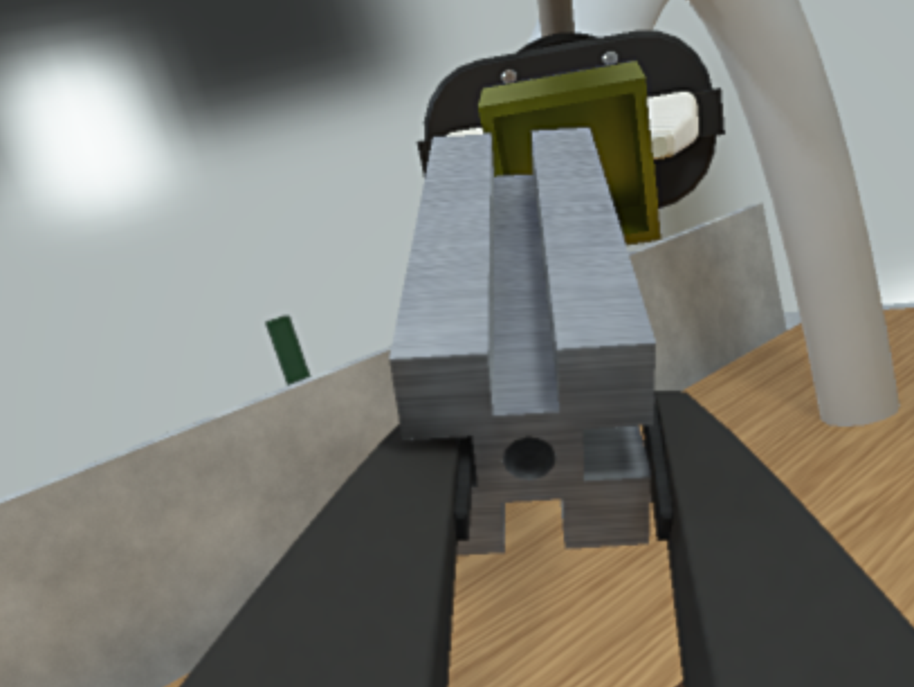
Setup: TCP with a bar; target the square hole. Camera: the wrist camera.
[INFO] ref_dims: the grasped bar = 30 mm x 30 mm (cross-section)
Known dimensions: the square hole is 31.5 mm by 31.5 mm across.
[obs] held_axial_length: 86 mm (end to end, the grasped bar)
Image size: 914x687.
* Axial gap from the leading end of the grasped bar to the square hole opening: 28 mm
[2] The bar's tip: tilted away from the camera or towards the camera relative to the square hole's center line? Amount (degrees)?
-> 3 degrees towards
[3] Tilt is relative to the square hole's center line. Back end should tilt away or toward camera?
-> toward
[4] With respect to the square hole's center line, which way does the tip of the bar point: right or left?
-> Left
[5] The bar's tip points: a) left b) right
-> a
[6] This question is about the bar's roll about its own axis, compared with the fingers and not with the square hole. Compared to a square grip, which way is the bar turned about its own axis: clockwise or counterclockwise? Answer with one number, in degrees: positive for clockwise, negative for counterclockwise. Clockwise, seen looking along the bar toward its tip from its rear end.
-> -3
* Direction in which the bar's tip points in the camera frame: [-0.03, -0.57, 0.82]
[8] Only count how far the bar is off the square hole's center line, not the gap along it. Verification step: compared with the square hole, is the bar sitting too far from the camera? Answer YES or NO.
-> NO
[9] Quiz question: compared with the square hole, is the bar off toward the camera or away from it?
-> Toward it
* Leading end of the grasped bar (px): [515, 208]
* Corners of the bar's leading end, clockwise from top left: [433, 137], [589, 127], [591, 272], [449, 281]
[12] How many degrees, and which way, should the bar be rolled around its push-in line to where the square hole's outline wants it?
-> 7° counterclockwise.
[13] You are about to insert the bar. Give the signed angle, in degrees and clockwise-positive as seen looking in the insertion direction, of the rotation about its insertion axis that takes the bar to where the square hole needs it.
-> -7°
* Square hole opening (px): [573, 176]
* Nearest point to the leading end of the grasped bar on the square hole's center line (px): [577, 214]
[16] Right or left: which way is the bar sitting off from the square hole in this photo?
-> left
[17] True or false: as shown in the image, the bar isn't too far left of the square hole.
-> False
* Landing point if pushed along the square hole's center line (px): [518, 170]
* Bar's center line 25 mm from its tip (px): [518, 257]
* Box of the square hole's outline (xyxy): [492, 92, 648, 252]
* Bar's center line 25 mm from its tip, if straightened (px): [513, 251]
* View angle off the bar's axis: 20 degrees
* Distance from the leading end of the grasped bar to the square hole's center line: 13 mm
